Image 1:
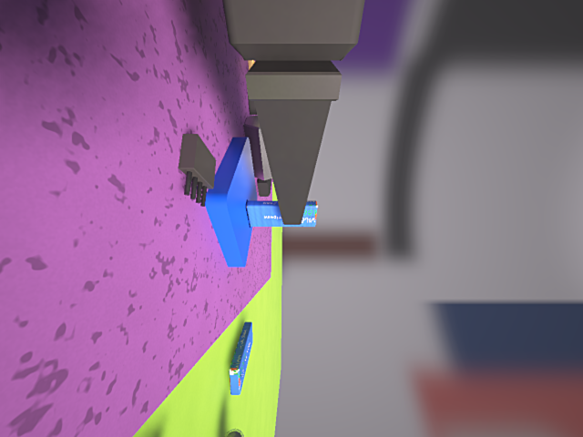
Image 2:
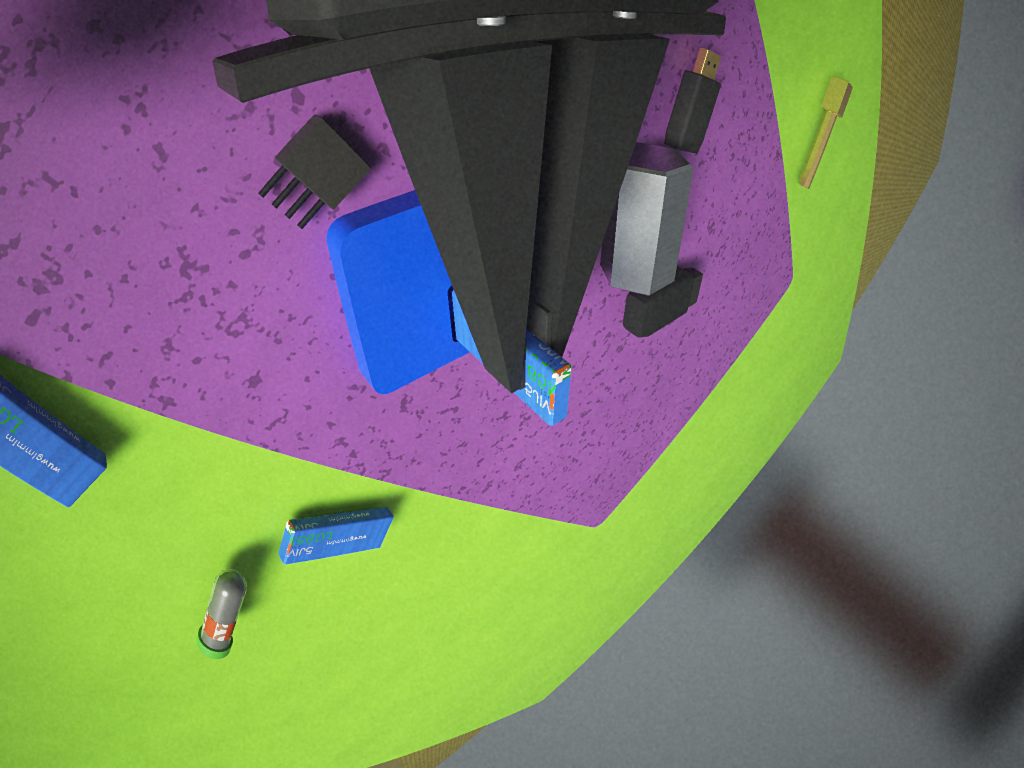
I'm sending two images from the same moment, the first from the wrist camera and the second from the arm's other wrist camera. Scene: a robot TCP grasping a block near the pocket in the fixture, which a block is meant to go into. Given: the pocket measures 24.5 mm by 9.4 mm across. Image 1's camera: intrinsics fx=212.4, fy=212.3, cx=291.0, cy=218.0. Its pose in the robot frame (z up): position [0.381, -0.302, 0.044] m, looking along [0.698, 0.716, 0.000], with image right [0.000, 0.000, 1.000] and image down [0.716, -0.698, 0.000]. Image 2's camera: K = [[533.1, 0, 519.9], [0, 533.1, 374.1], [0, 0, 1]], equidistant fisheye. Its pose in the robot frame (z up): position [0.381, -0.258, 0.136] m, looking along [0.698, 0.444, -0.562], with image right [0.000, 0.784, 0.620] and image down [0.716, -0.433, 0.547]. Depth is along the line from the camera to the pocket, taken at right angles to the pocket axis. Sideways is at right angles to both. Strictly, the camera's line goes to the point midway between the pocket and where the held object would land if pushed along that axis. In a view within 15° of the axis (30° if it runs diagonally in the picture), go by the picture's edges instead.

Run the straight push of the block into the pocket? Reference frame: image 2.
Yes. It's lined up and straight, so slide it straight in.
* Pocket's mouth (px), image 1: (248, 214)
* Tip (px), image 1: (248, 214)
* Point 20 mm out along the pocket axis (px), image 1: (274, 214)
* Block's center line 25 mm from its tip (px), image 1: (281, 214)
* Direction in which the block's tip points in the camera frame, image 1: [-1.00, 0.00, 0.00]
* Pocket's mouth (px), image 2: (461, 311)
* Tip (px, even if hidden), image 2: (461, 311)
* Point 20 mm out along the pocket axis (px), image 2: (496, 341)
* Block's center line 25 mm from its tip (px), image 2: (506, 349)
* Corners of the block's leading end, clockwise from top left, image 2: (452, 290), (466, 283), (470, 331), (457, 338)
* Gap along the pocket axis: 0.2 mm
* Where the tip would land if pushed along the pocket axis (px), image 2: (461, 311)
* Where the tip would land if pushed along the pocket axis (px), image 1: (248, 214)
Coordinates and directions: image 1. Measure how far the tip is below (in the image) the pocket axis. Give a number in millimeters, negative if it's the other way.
0.0
